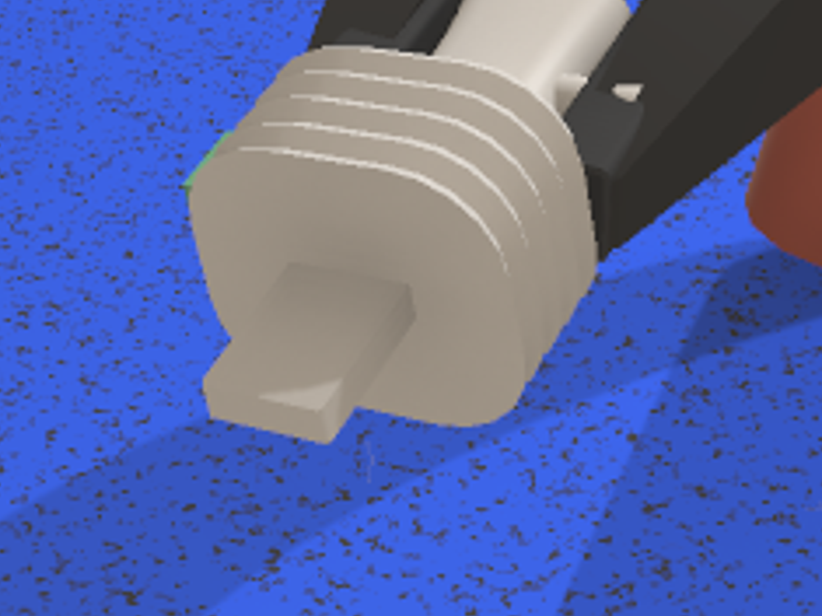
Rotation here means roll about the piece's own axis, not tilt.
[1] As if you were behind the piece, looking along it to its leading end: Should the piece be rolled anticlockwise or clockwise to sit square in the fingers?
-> anticlockwise

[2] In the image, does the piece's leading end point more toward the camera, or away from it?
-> toward

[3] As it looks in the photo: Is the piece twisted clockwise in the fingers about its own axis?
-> no

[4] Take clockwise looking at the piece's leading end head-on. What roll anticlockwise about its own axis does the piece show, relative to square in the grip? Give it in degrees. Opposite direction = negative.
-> 8
